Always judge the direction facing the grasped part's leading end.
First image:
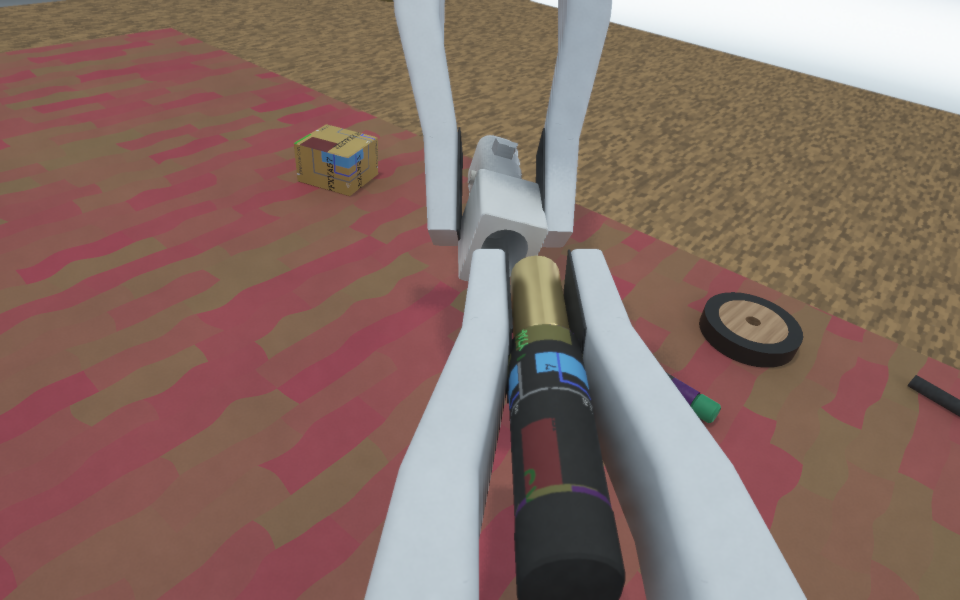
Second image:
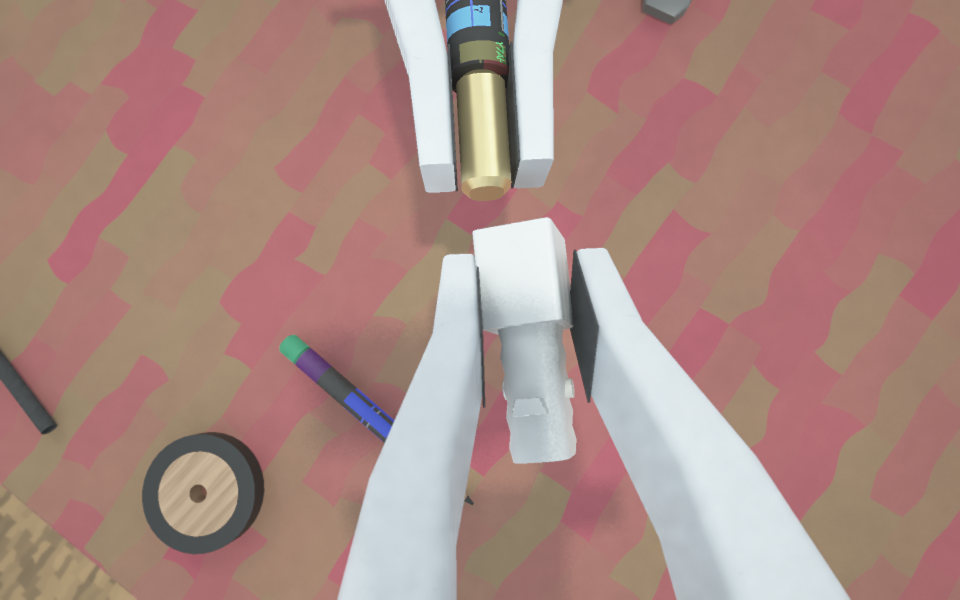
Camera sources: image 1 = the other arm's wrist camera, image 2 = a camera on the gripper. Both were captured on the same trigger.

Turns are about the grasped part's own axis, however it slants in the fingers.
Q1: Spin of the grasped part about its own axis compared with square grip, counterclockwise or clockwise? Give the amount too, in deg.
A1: 17° clockwise
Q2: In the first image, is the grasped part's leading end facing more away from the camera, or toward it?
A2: toward
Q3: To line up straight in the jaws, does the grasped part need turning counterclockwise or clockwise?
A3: counterclockwise
